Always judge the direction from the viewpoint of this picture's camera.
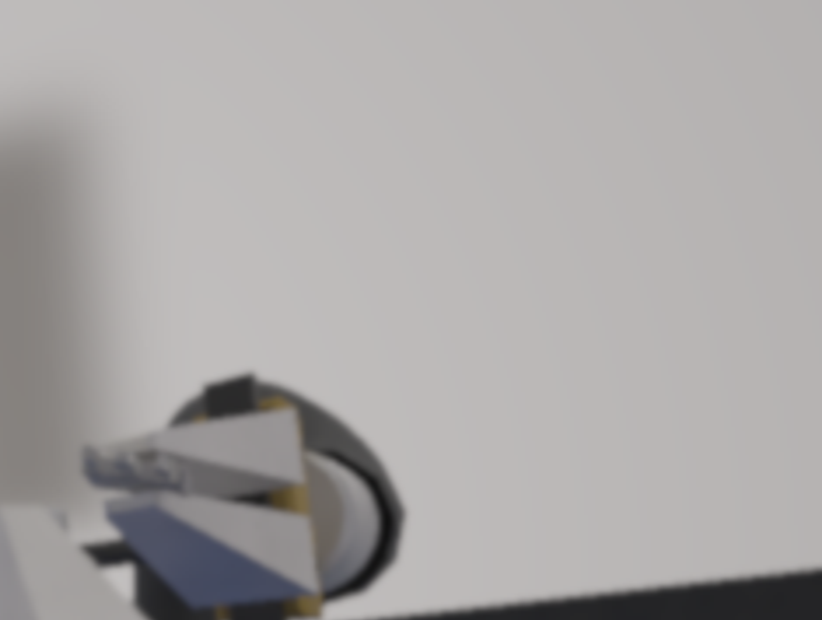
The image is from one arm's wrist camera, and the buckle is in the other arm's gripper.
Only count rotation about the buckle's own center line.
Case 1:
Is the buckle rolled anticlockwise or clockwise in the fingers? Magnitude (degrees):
18° clockwise
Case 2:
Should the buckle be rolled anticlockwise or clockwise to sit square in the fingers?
Anticlockwise
